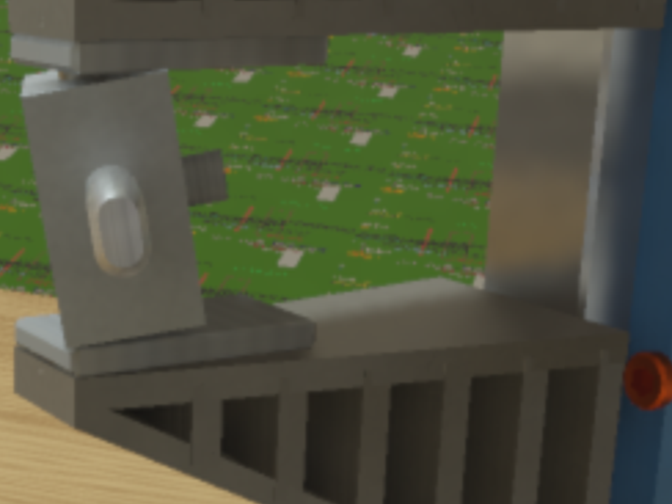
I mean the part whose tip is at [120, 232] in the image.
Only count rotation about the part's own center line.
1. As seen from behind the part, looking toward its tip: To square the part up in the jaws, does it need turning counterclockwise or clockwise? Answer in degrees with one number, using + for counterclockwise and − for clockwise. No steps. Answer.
+10
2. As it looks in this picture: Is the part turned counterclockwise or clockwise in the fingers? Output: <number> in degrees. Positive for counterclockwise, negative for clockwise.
+10
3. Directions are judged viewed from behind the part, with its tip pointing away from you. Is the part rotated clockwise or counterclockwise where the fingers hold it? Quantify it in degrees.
10° clockwise
